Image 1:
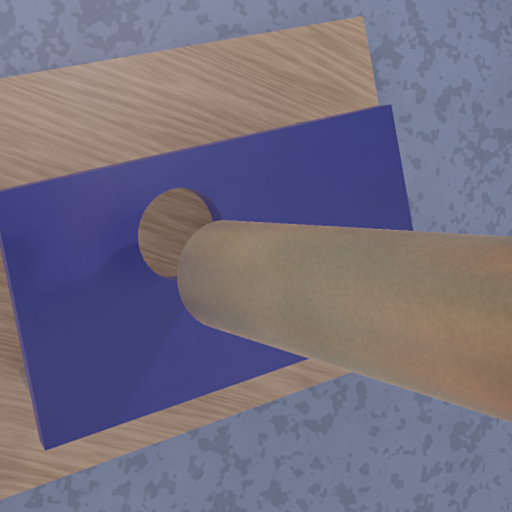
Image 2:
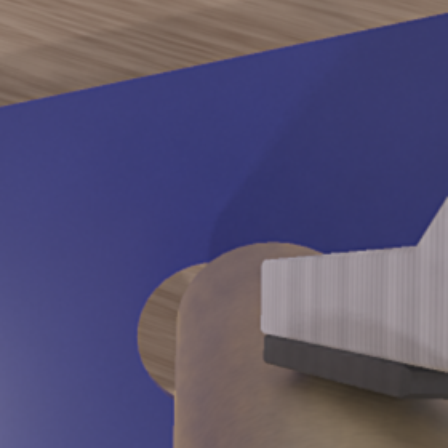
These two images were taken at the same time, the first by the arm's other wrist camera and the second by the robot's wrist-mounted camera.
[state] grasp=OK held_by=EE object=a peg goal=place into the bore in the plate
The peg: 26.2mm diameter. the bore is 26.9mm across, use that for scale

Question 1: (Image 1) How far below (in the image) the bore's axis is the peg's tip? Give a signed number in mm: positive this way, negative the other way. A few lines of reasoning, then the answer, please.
Leading end at (224, 274), bore at (181, 234)
Gap along the axis ≈ 33.5 mm
Pushed straight in, it lands at (172, 255)
Its miss has a component of 22.9 px toward the bottom of the picture
Scale that way ≈ 3.48 px/mm
Offset = 22.9 / 3.48 = 6.6 mm
Answer: 6.6
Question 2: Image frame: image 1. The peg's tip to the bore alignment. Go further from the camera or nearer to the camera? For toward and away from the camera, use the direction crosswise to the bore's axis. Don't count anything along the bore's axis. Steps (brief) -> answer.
Leading end at (224, 274), bore at (181, 234)
Gap along the axis ≈ 33.5 mm
Pushed straight in, it lands at (172, 255)
Its miss has a component of 2.7 px nearer to the camera
Scale that way ≈ 3.18 px/mm
Offset = 2.7 / 3.18 = 0.8 mm
Answer: further
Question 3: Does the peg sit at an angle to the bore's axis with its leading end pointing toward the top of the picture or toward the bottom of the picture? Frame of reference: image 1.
down
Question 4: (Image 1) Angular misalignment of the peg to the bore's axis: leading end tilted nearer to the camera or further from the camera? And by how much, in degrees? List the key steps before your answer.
If it were straight, the peg would be seen about 28° from end-on
It's seen about 32° from end-on
Its rear end leans 32 - 28 = 4° further from the camera, so its leading end points nearer to the camera
Answer: 4° nearer
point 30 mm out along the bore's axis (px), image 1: (228, 247)
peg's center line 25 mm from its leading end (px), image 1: (286, 285)
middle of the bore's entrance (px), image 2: (220, 338)
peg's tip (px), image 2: (273, 330)
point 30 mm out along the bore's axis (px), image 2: (247, 365)
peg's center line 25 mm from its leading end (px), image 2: (286, 365)
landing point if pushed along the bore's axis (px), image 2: (239, 305)
